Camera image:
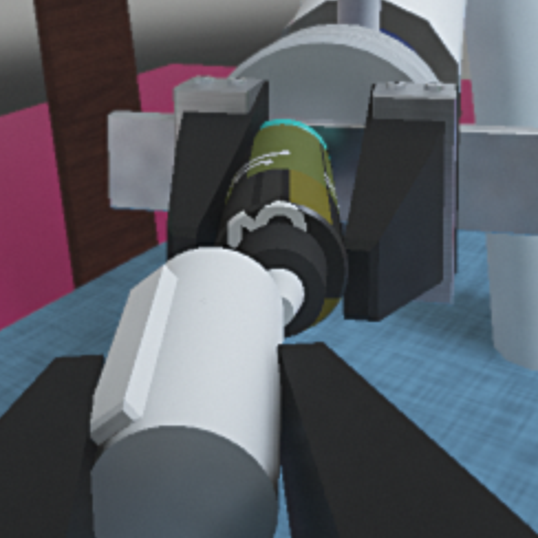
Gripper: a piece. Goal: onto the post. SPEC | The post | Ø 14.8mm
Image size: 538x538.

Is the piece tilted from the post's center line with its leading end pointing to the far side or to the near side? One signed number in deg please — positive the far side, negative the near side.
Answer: -9
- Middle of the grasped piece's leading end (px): [214, 309]
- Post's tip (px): [277, 311]
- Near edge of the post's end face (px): [279, 295]
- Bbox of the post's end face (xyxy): [261, 295, 293, 327]
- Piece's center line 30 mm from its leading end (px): [185, 482]
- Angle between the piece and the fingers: 9°
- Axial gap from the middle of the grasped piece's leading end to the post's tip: 2 mm
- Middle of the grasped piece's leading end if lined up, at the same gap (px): [277, 316]
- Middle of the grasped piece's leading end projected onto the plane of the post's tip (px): [215, 304]
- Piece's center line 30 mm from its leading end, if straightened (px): [185, 440]
